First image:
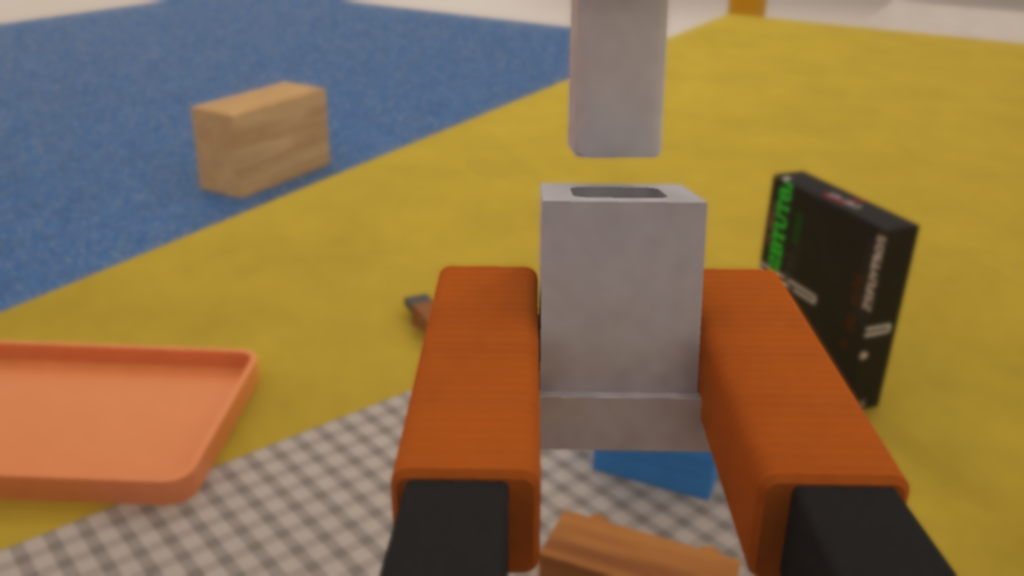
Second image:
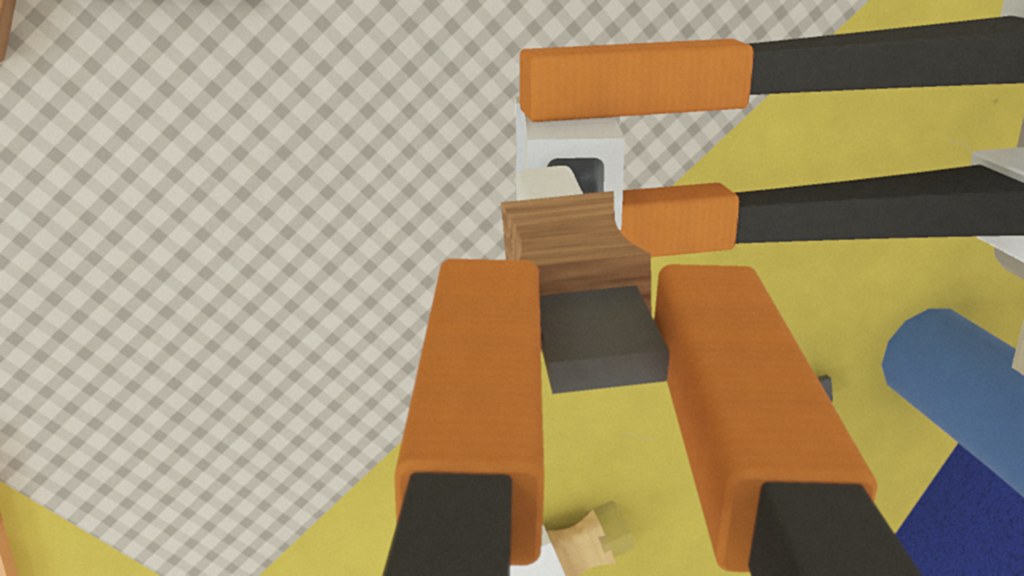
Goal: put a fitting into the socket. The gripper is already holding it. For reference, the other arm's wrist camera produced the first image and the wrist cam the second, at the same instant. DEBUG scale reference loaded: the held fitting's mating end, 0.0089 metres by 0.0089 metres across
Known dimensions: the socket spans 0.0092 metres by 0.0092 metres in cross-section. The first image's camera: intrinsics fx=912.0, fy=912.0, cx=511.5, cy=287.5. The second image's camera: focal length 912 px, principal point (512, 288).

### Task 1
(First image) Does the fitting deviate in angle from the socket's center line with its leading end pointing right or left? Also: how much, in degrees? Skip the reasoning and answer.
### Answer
0°
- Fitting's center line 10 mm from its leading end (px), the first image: (616, 53)
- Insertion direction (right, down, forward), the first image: [-0.01, 0.98, 0.22]
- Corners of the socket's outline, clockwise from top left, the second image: (546, 158), (605, 157), (603, 212), (546, 213)
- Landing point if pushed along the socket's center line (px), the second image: (543, 186)
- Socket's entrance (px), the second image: (575, 185)
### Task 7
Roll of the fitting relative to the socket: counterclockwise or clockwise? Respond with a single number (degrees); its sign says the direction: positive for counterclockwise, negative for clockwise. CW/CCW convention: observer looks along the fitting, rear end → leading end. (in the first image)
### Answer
4
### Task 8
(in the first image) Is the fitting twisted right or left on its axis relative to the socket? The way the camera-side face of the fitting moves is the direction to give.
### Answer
Right
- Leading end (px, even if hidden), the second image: (544, 194)
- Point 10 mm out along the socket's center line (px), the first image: (620, 90)
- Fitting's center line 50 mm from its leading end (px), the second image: (599, 343)
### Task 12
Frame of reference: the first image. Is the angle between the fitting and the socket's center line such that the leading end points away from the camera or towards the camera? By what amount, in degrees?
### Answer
Away, 4°
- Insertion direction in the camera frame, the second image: [-0.01, -0.41, 0.91]
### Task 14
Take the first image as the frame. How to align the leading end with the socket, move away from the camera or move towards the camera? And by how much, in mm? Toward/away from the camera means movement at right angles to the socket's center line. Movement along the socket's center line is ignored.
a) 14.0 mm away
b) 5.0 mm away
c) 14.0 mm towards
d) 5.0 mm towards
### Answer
d
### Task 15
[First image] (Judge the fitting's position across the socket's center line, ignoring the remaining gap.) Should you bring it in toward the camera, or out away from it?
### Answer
In toward the camera
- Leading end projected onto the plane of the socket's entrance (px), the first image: (611, 186)
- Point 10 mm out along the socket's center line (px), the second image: (580, 206)
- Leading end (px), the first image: (612, 151)
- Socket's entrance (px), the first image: (617, 192)
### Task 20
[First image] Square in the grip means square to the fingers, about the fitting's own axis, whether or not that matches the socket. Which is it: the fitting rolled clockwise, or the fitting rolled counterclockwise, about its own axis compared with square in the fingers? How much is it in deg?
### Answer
Counterclockwise, 6°
